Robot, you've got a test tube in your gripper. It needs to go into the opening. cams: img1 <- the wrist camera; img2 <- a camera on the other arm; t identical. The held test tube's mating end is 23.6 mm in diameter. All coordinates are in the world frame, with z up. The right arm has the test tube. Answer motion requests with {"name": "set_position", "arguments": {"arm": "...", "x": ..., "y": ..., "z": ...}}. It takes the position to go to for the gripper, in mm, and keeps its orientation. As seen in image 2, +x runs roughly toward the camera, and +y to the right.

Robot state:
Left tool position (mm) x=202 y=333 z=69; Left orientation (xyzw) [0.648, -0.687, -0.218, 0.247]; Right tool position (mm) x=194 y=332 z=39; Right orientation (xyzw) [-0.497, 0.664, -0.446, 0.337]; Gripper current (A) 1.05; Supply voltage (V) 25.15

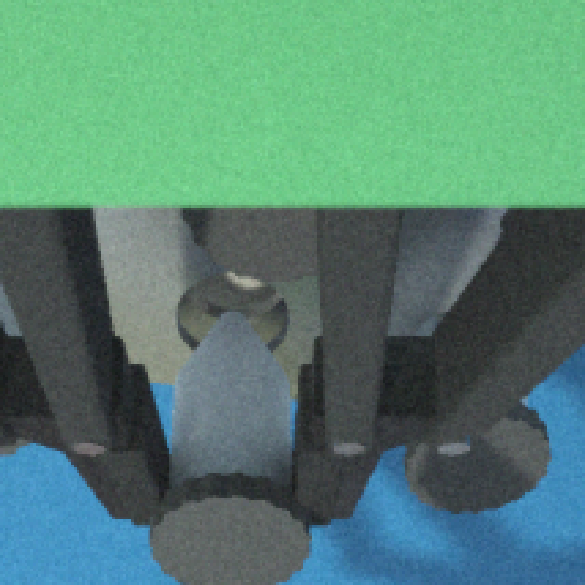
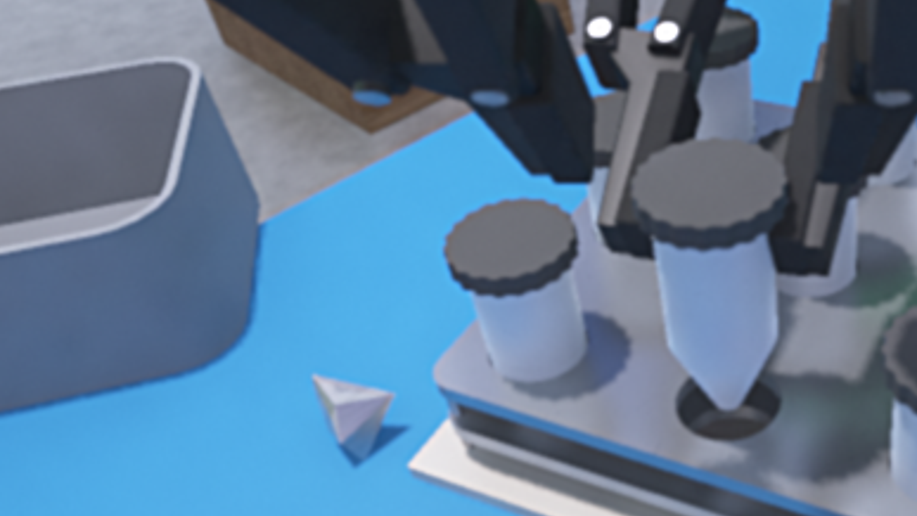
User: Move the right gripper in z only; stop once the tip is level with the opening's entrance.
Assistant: {"name": "set_position", "arguments": {"arm": "right", "x": 194, "y": 332, "z": 39}}

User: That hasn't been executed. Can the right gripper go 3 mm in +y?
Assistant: {"name": "set_position", "arguments": {"arm": "right", "x": 194, "y": 335, "z": 39}}
